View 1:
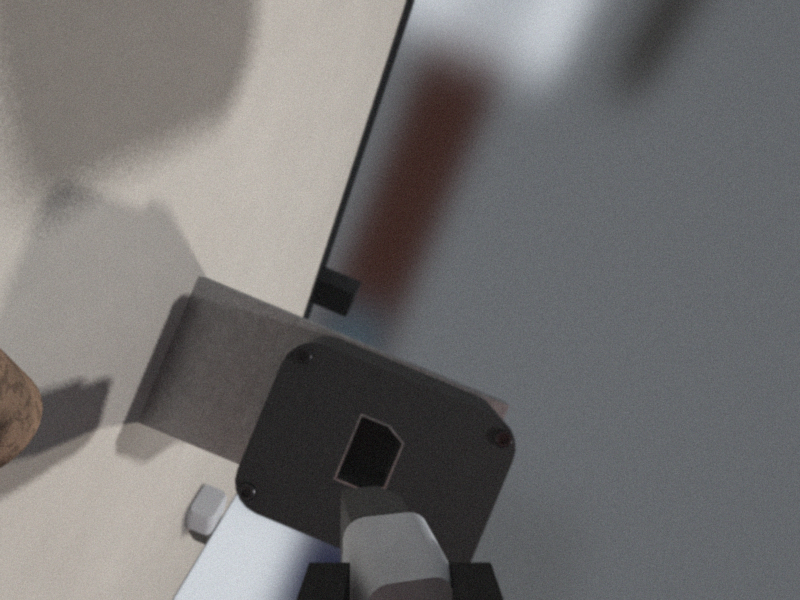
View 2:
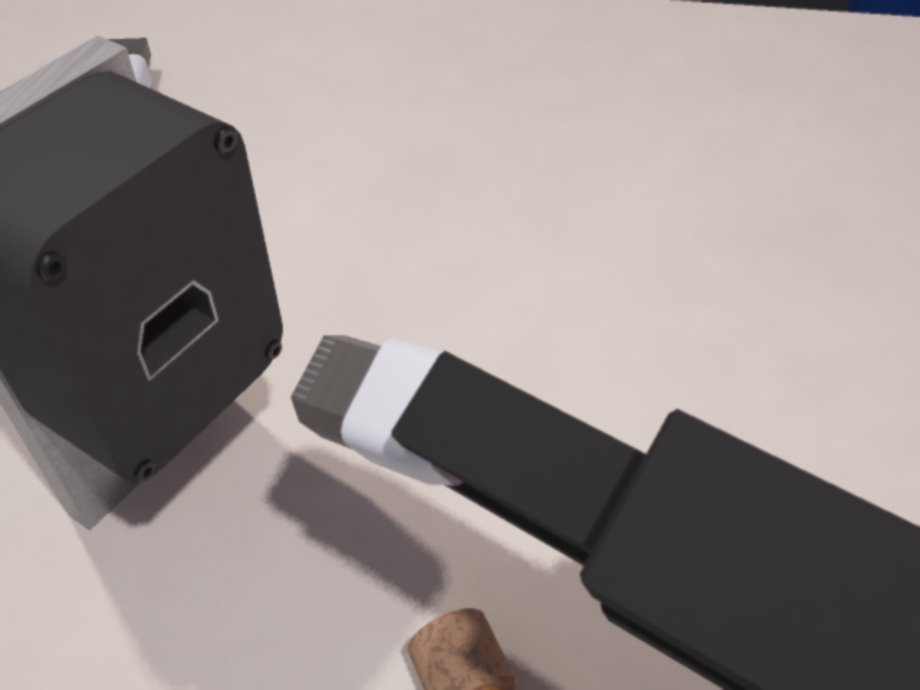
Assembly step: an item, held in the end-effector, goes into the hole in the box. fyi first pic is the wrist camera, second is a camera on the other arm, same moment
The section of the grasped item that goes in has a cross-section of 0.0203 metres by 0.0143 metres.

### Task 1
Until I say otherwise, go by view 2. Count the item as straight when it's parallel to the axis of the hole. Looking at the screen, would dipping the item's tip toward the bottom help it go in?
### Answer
No

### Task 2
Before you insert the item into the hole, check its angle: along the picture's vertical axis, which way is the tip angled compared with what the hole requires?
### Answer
Down

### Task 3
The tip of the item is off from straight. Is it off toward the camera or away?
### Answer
away

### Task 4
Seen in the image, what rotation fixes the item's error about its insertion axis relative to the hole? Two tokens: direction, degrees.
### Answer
clockwise 23

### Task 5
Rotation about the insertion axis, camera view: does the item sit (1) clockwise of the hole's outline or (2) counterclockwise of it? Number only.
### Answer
2

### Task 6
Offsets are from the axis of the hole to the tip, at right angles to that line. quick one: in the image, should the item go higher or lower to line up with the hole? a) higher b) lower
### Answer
b

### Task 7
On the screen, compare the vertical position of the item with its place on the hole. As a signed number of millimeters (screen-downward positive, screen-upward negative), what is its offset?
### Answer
-5.6 mm
